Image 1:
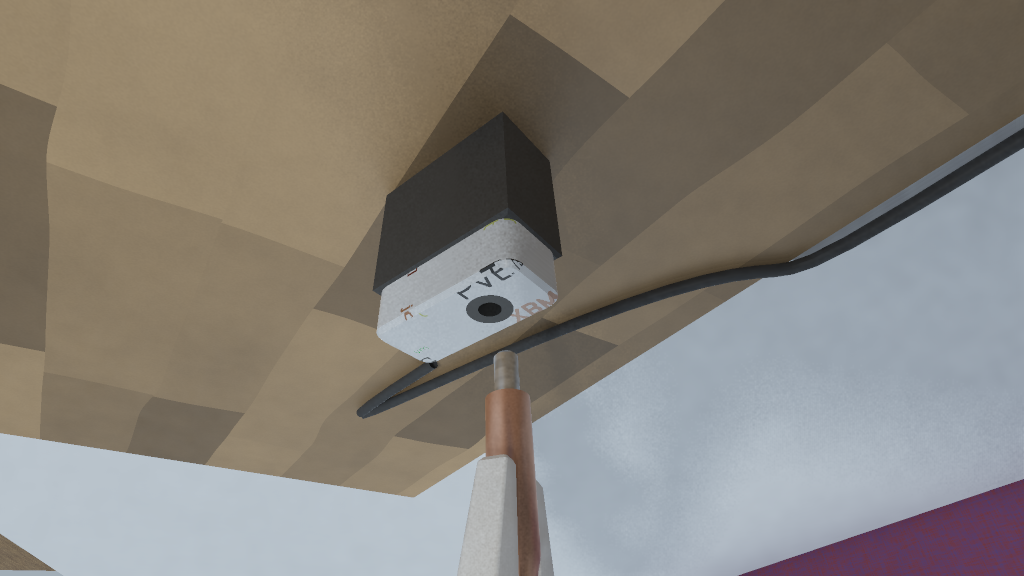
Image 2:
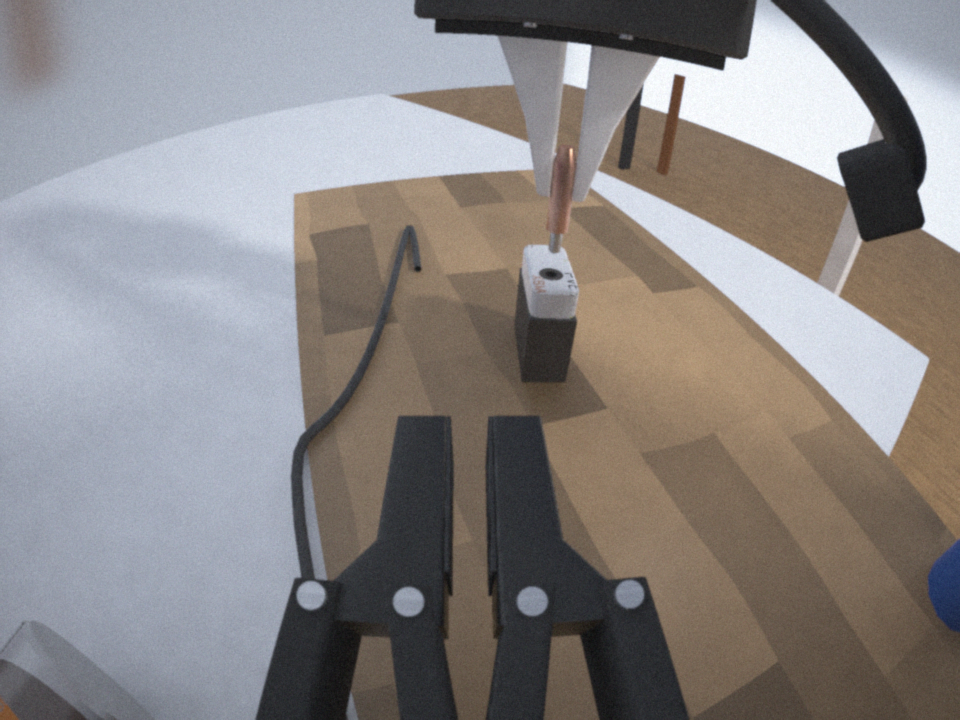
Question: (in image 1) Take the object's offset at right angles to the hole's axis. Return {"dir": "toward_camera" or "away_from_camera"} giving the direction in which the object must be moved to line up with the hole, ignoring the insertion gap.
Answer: {"dir": "away_from_camera"}

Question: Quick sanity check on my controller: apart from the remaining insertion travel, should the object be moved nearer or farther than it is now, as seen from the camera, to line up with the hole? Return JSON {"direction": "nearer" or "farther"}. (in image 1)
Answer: {"direction": "farther"}

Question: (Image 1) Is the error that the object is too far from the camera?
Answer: No

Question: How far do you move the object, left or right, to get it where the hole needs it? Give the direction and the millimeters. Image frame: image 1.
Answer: 3.4 mm left

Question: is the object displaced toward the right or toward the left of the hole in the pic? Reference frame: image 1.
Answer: toward the right
